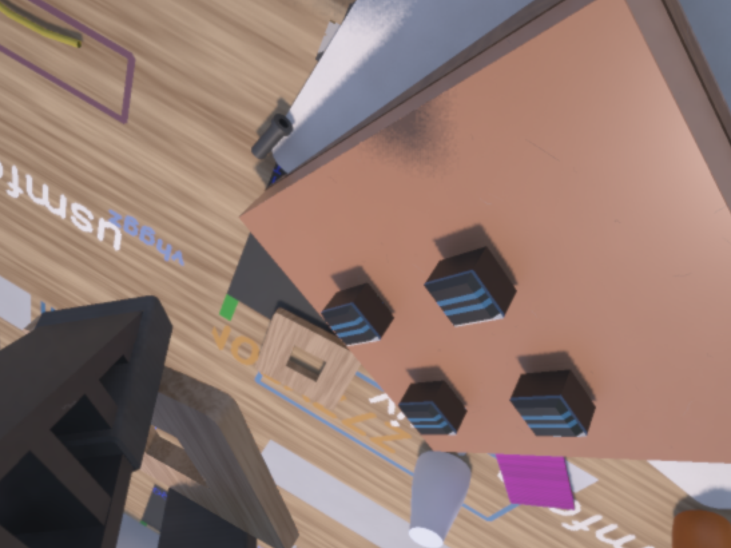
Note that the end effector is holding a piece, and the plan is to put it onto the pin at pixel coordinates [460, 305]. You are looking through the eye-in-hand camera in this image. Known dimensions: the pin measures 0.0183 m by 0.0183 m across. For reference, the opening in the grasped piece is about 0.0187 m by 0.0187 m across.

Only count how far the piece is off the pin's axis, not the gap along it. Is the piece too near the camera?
Yes
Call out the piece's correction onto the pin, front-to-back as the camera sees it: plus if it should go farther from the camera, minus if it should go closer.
+19.1 mm
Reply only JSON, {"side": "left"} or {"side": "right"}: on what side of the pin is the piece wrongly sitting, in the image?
{"side": "left"}
